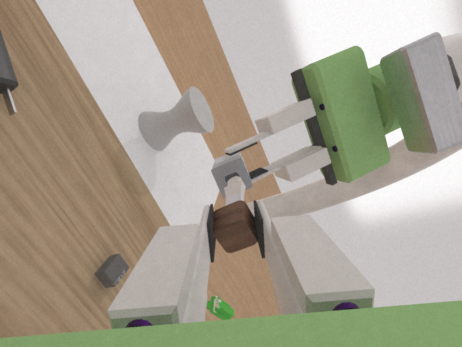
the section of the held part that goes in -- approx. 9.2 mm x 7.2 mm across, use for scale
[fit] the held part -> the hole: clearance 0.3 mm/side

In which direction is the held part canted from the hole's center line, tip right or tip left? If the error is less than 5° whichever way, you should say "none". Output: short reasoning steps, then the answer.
Tip at (234, 178)
50 mm back along its center line: (235, 233)
If it were straight, that would be at (237, 207)
The difference has a component of 1.7 px left
At about 2.23 px/mm, that's 1.7 / 2.23 = 0.8 mm
Its back end leans asin(0.8 / 50) = 1° that way, so its tip points right
=> none
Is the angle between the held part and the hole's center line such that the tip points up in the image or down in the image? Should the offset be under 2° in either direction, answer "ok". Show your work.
Tip at (234, 178)
50 mm back along its center line: (235, 233)
If it were straight, that would be at (237, 207)
The difference has a component of 26.9 px down in the image
At about 2.07 px/mm, that's 26.9 / 2.07 = 13.0 mm
Its back end leans asin(13.0 / 50) = 15° that way, so its tip points up in the image
=> Up
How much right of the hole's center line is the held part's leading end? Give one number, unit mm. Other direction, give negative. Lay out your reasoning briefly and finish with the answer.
Tip at (234, 178), hole at (232, 178)
Gap along the axis ≈ 2.9 mm
Pushed straight in, it lands at (234, 177)
Its miss has a component of 2.6 px right
Scale that way ≈ 1.52 px/mm
Offset = 2.6 / 1.52 = 1.7 mm
=> +1.7
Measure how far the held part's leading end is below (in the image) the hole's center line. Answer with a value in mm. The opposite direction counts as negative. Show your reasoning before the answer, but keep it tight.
Tip at (234, 178), hole at (232, 178)
Gap along the axis ≈ 2.9 mm
Pushed straight in, it lands at (234, 177)
Its miss has a component of 1.0 px up in the image
Scale that way ≈ 1.47 px/mm
Offset = 1.0 / 1.47 = 0.7 mm
=> -0.7
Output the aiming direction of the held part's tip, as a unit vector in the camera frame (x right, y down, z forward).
[0.01, -0.48, 0.88]
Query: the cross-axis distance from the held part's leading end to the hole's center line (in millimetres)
1.8 mm
